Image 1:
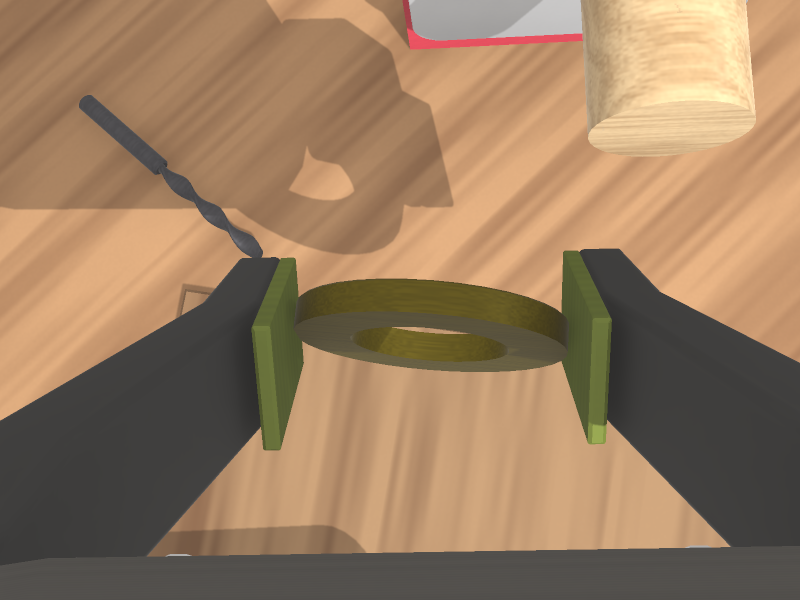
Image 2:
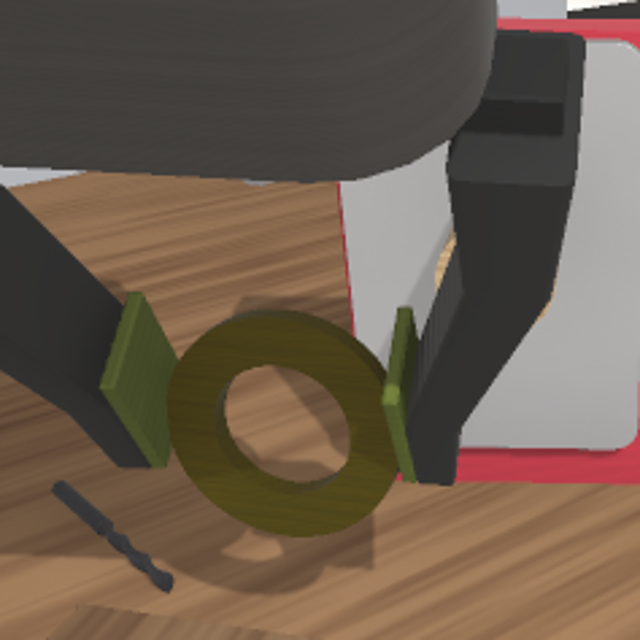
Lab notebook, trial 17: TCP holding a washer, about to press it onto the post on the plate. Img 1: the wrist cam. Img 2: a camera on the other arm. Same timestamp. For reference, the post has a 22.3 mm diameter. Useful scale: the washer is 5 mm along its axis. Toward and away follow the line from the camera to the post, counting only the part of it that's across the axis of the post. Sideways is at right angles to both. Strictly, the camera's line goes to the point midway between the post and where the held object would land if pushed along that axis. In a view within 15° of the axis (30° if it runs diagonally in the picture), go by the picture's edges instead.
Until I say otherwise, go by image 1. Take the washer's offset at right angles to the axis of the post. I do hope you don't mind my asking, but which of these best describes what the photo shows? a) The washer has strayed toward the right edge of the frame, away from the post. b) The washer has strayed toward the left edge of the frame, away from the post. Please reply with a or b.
b
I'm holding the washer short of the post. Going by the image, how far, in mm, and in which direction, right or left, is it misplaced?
36 mm, left
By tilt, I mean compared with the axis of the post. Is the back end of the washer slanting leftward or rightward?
It slants leftward.
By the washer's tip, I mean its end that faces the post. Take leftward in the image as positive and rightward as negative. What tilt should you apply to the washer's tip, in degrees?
5°
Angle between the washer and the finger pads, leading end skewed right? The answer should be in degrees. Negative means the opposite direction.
6
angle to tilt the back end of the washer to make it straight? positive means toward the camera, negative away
-5°
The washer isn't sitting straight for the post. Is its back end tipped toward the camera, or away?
Toward
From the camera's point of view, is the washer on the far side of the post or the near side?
The far side
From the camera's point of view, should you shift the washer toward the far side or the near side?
The near side
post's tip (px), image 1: x=670, y=130
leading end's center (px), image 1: x=431, y=316
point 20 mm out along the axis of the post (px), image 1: x=680, y=272
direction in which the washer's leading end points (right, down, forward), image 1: [0.09, -0.97, 0.25]
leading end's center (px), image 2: x=291, y=420
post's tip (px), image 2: x=495, y=282
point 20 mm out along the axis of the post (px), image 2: x=482, y=327
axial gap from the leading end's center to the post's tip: 22 mm
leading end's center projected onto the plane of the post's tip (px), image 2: x=321, y=363
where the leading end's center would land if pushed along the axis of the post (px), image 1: x=428, y=178
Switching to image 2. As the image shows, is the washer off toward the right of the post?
No
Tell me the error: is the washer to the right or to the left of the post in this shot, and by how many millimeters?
To the left, 24 millimeters
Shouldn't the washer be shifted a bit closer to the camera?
Yes
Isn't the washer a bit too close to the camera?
No
